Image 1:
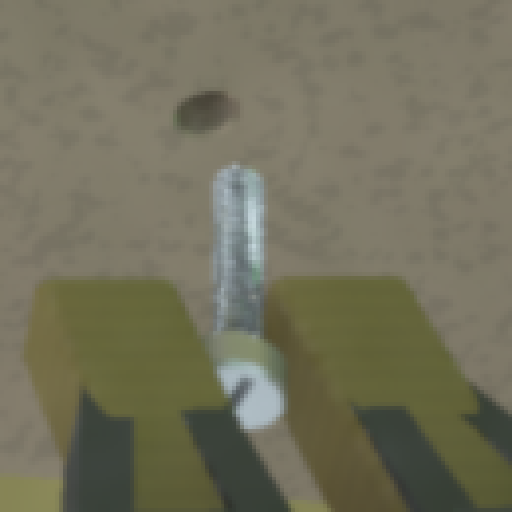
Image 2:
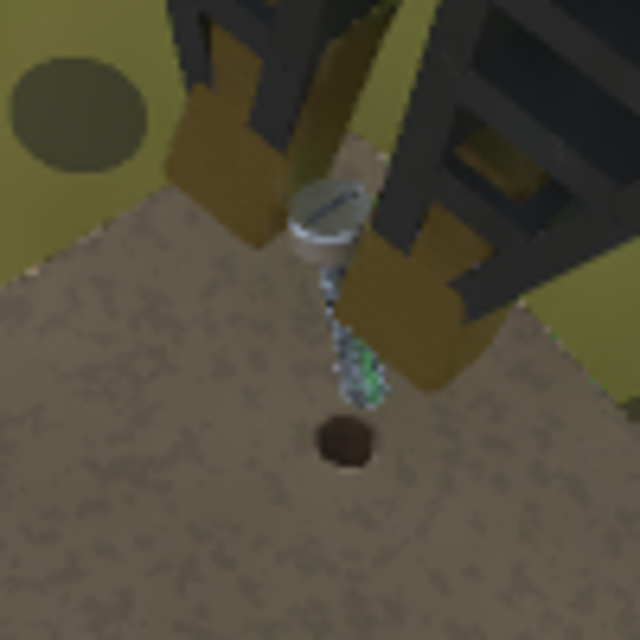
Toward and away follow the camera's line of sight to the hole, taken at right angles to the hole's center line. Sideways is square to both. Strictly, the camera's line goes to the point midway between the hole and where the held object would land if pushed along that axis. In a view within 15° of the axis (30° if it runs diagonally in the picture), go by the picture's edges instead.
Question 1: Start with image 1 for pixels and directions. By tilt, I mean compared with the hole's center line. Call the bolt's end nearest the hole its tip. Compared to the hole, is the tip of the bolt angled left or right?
Right.
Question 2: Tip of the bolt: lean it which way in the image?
Left
